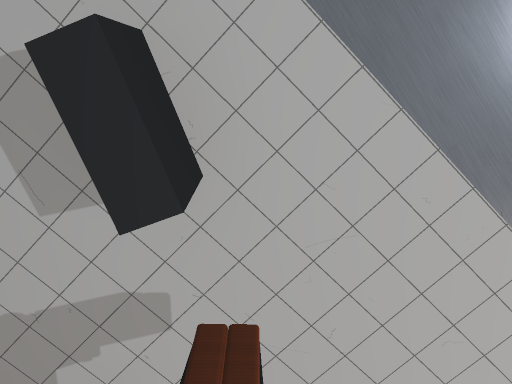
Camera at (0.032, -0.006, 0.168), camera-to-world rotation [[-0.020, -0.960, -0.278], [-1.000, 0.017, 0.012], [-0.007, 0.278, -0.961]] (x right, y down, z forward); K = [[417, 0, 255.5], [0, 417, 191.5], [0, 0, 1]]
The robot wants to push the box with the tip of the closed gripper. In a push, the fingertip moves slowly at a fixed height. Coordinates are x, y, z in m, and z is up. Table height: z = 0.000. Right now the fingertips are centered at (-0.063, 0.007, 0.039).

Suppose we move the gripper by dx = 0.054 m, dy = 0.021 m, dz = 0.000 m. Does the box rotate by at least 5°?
No.
